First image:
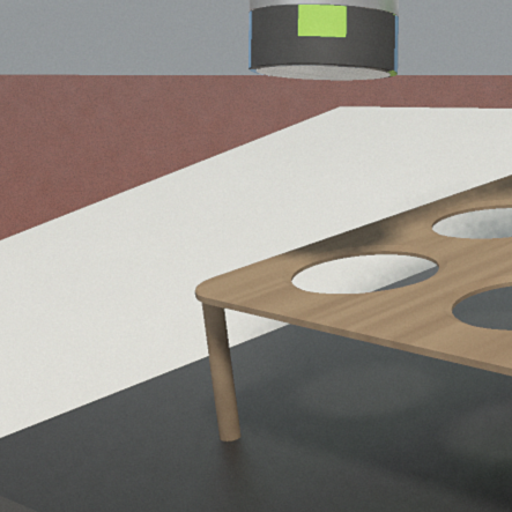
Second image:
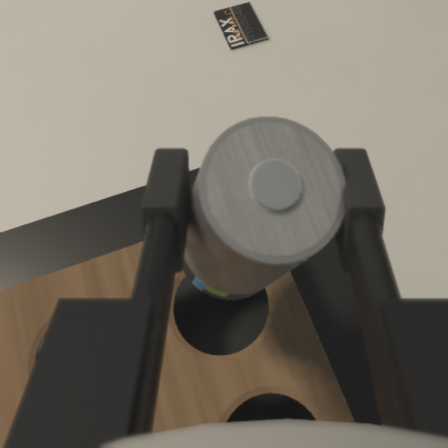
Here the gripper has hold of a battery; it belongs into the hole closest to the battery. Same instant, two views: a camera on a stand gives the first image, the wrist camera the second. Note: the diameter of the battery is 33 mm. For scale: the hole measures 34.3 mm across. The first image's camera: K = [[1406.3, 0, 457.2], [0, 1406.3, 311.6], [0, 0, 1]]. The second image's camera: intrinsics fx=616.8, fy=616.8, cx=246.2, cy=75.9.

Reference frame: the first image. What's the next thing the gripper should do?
Swing the battery's top 6 degrees left and 14 degrees toward the camera, pivoting on its leading end. Move the battery 5 mm right and 2 mm toward the camera. Then slide it straight in.
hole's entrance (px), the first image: [365, 268]
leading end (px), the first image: [323, 73]
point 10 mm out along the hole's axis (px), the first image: [361, 226]
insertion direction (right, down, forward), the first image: [0.07, 0.95, 0.32]
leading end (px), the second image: [230, 242]
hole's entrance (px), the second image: [221, 303]
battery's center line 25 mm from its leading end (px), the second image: [244, 224]
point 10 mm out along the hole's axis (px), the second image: [220, 294]
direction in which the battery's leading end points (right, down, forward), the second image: [-0.18, 0.44, 0.88]
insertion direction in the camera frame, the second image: [0.00, 0.62, 0.79]
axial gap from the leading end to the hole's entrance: 45 mm
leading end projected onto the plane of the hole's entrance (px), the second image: [232, 293]
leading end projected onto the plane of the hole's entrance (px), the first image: [342, 267]
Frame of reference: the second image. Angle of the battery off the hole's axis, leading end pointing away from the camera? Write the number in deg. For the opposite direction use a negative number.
13
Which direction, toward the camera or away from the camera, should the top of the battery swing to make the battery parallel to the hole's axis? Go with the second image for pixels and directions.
away
